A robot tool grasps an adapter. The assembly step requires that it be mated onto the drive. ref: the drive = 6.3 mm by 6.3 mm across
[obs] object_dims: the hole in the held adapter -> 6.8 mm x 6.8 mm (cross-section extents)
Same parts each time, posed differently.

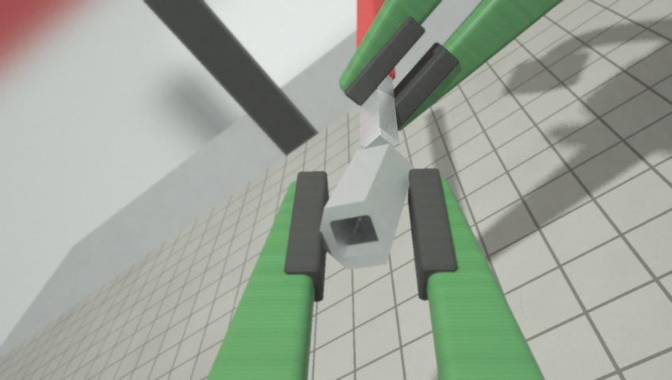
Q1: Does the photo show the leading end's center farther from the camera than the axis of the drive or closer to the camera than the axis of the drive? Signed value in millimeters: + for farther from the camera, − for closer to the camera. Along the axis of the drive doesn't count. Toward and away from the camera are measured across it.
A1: -4
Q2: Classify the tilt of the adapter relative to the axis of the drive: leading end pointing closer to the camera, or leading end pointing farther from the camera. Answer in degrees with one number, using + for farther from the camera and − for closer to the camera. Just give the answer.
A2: 14.4
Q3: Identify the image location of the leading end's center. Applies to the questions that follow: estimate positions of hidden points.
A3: (381, 173)
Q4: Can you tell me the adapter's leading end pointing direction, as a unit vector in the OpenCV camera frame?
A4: [0.24, -0.43, 0.87]

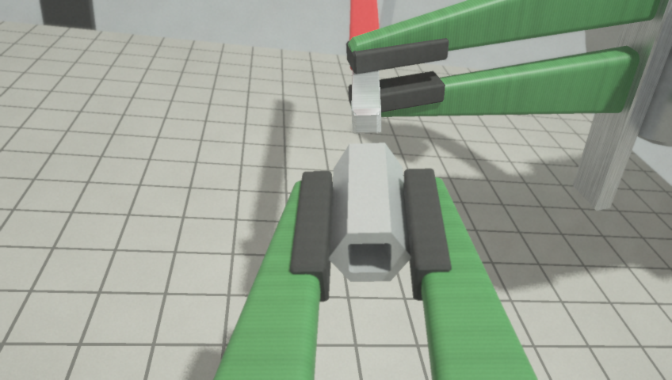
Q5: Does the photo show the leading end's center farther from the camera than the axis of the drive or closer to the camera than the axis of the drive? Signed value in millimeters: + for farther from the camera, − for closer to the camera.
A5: 0
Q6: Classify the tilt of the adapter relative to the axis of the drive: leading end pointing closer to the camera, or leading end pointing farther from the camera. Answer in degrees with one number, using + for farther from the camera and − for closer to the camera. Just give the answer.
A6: 0.0
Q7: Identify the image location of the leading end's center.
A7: (367, 166)
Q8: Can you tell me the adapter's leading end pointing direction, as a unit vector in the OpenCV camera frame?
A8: [0.02, -0.64, 0.77]

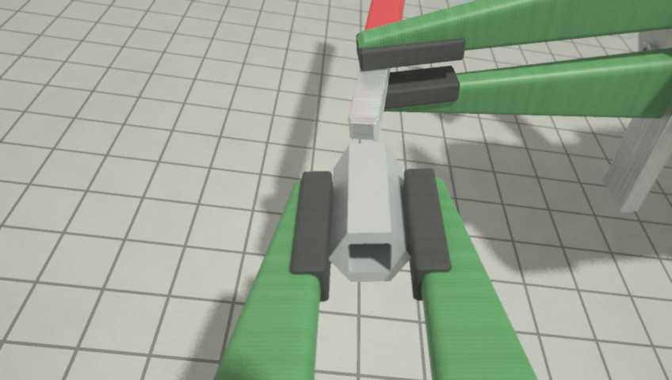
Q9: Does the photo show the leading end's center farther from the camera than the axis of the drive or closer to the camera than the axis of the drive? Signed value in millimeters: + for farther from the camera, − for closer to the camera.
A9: -1
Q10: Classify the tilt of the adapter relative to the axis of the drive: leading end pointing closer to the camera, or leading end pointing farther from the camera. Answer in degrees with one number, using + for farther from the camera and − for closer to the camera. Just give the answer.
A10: 9.8
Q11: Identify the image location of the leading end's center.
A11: (367, 166)
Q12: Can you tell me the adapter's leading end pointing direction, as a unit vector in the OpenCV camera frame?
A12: [0.02, -0.64, 0.77]

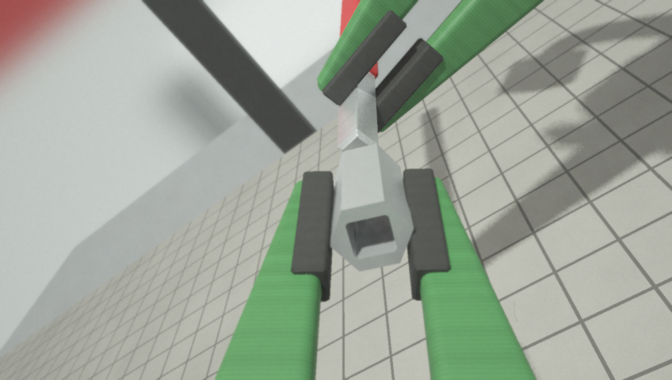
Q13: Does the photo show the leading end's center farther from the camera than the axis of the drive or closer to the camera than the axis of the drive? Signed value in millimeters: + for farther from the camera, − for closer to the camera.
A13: 0
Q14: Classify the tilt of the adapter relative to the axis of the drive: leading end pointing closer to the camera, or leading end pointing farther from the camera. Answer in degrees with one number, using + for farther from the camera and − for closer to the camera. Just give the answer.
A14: 14.0
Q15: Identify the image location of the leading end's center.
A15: (366, 173)
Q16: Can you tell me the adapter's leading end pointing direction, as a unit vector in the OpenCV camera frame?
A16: [0.01, -0.43, 0.90]

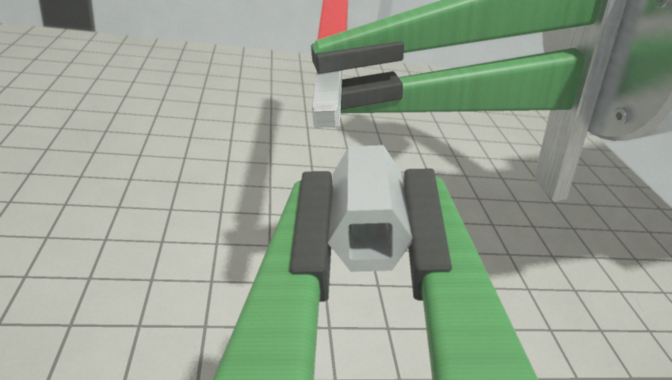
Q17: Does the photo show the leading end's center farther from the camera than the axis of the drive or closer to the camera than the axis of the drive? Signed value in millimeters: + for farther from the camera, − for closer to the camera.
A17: -5
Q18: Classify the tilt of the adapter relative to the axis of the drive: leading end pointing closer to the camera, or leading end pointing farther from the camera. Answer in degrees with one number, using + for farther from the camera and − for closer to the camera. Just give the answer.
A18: 11.5
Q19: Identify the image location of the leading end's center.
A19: (366, 172)
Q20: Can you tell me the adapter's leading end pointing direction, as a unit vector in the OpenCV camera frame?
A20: [0.01, -0.47, 0.88]

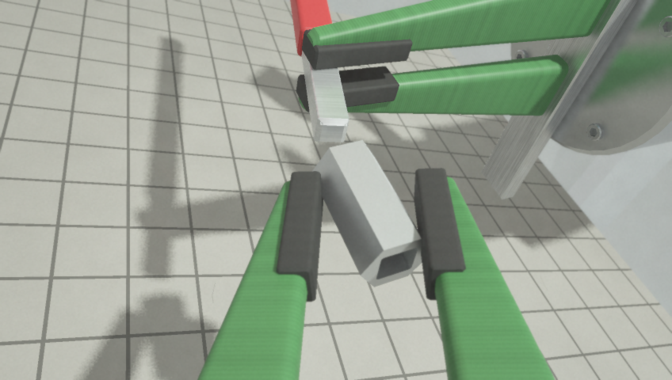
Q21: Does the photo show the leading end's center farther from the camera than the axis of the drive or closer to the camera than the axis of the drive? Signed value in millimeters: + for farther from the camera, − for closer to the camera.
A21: 2
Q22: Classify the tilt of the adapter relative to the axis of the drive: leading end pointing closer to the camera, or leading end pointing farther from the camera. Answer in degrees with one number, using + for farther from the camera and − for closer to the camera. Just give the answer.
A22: -4.2
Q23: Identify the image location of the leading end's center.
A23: (342, 164)
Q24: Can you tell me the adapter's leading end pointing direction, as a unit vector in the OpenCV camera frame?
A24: [-0.38, -0.72, 0.58]

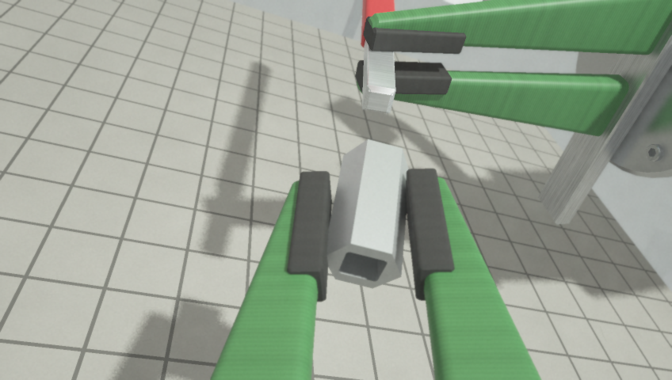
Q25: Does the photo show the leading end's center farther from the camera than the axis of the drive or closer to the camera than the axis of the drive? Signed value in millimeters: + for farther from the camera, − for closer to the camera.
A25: 2
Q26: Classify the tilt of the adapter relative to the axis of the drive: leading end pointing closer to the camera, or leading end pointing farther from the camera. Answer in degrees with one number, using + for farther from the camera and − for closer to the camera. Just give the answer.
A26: -6.7
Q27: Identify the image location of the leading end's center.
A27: (376, 163)
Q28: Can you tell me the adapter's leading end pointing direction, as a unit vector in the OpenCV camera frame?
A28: [0.14, -0.74, 0.65]

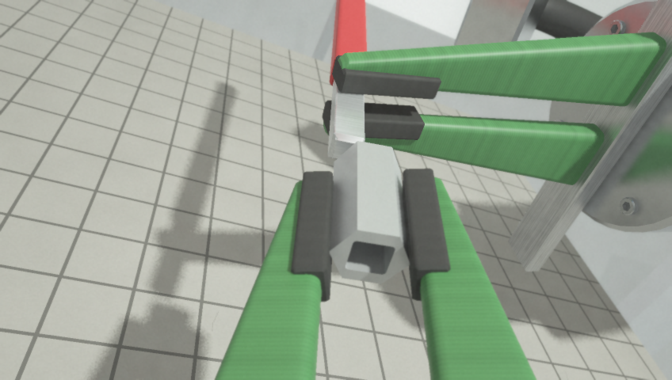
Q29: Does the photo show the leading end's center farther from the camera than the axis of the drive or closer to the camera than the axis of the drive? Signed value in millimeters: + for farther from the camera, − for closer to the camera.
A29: 1
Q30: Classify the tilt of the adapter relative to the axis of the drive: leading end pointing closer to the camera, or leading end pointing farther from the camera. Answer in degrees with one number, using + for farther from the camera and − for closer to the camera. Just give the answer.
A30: 0.0
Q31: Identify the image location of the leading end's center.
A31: (367, 166)
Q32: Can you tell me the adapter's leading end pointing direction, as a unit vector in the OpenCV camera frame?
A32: [0.02, -0.64, 0.77]
